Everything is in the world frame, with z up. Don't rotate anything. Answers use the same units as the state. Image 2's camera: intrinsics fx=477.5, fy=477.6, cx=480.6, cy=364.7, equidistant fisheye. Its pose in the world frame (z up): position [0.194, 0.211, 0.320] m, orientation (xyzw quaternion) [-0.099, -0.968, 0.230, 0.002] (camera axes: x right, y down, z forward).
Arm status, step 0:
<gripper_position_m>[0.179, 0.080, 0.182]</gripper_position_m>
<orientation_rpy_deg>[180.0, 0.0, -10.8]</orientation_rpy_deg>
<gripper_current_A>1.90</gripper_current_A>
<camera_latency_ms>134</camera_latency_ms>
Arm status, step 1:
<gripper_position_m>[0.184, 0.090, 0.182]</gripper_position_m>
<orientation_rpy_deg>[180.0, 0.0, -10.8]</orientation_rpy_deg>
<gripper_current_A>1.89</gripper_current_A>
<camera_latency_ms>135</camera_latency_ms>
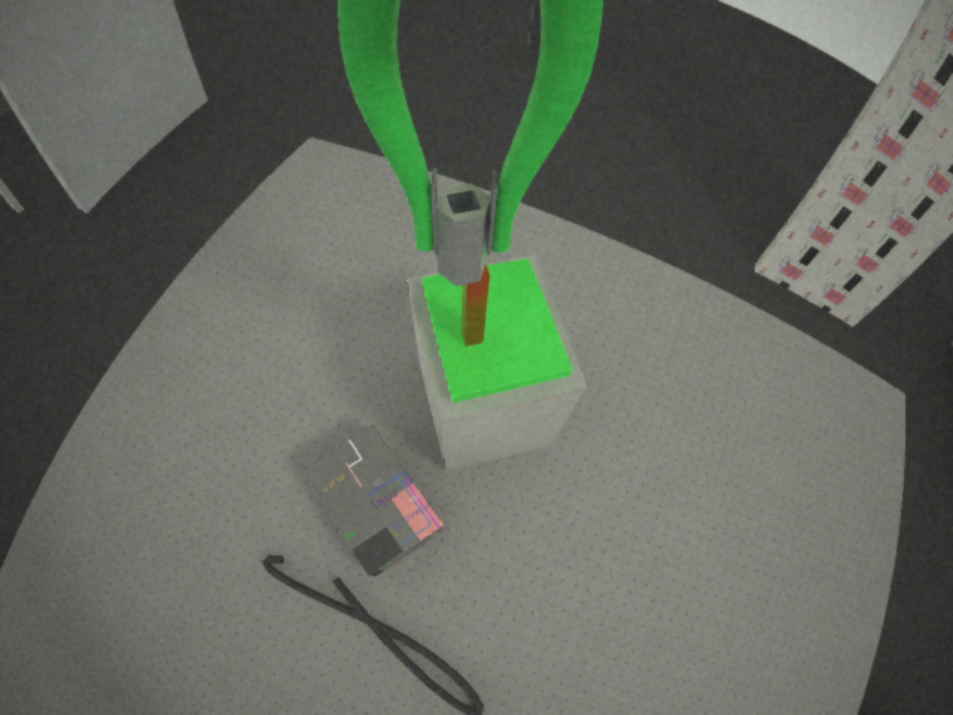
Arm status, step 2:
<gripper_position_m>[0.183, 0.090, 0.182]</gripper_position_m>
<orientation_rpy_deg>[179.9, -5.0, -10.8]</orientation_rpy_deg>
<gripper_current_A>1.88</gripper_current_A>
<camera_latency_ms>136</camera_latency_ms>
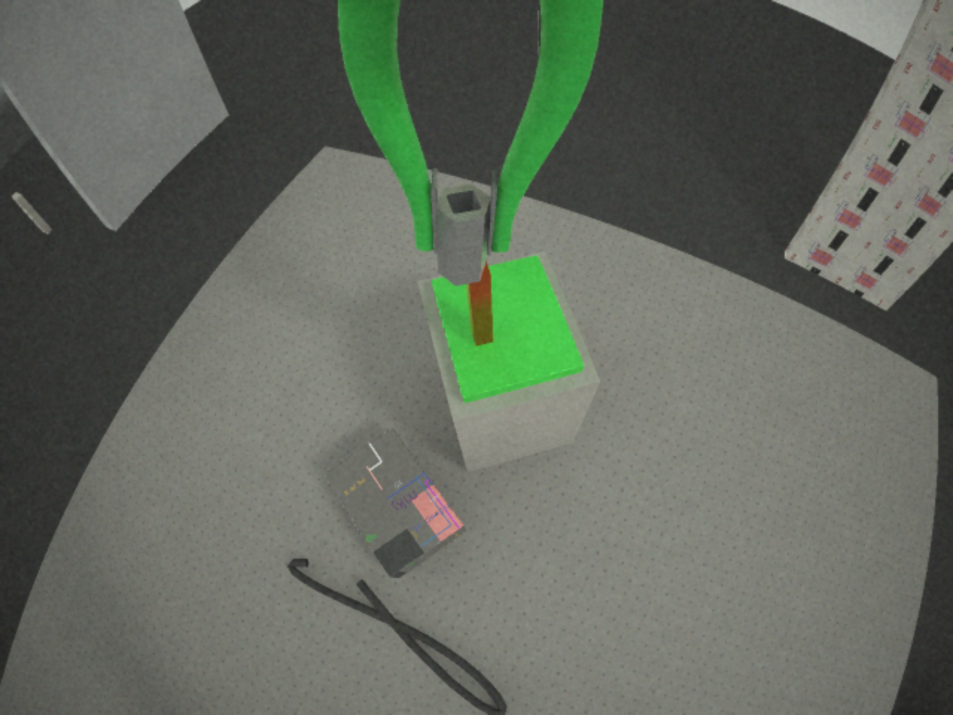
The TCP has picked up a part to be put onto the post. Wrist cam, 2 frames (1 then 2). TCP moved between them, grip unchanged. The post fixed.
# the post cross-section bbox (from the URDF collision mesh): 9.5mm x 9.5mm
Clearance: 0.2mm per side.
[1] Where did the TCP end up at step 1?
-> [0.184, 0.090, 0.182]
